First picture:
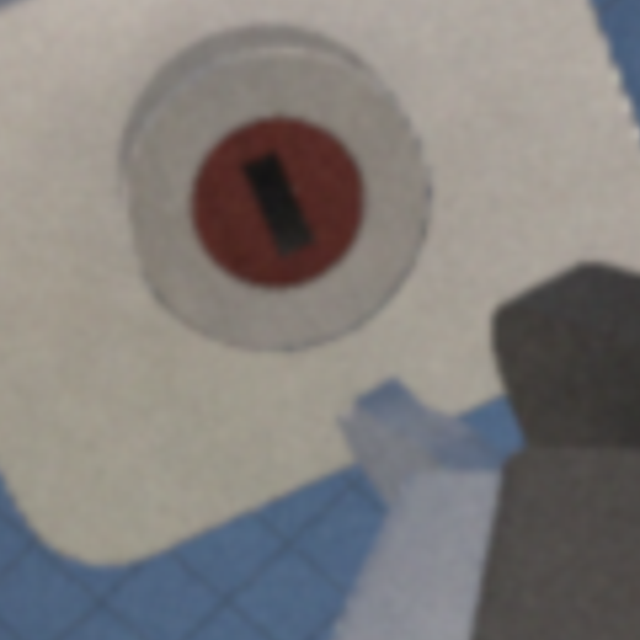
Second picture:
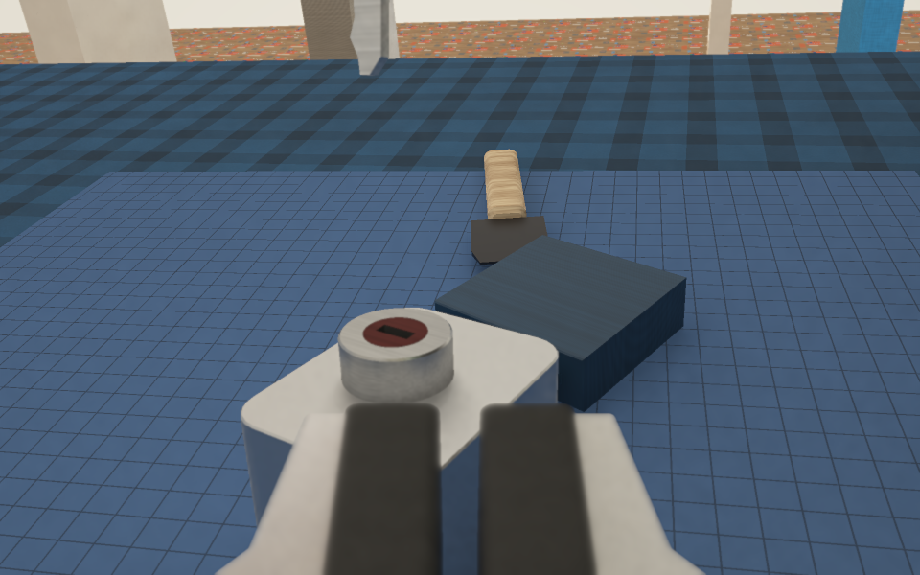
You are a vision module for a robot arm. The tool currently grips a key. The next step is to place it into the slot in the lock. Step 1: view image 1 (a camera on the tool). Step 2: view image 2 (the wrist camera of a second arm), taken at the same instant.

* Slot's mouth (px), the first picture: [278, 203]
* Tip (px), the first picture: [362, 423]
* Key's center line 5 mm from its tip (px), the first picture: [393, 442]
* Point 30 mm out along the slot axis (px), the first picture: [333, 333]
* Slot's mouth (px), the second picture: [395, 332]
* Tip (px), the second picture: [369, 75]
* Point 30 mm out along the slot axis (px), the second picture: [386, 186]
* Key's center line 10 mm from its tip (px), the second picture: [369, 15]
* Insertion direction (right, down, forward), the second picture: [0.02, 0.91, 0.41]
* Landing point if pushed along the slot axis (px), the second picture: [385, 330]
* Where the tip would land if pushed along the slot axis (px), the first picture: [261, 180]

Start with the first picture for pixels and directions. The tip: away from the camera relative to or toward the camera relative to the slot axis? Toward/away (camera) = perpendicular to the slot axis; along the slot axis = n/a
Toward

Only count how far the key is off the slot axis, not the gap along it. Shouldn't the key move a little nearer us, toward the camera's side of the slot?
No

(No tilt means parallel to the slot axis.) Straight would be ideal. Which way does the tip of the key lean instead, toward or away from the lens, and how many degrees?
Away from the lens, 5°

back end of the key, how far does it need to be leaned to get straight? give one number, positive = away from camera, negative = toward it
+5°

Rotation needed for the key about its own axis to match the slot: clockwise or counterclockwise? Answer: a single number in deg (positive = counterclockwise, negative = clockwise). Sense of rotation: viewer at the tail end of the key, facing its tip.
+1

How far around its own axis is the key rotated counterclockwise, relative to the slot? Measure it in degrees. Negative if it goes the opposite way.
-1

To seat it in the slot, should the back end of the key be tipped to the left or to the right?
left

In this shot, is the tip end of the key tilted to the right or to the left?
It's tilted to the left.
